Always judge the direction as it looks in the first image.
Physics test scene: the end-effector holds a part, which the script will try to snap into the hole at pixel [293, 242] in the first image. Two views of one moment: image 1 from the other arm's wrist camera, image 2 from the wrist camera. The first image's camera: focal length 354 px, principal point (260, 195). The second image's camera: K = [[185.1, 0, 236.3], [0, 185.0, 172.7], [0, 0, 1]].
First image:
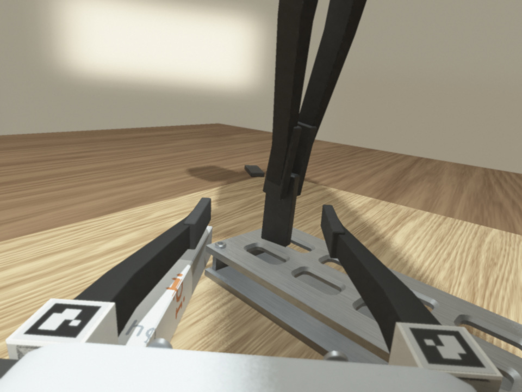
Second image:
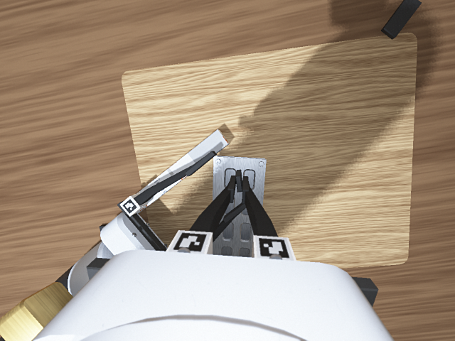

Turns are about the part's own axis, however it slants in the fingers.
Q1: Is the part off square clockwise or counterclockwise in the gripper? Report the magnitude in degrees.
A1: 11° counterclockwise
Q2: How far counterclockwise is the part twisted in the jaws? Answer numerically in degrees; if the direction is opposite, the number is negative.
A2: 11
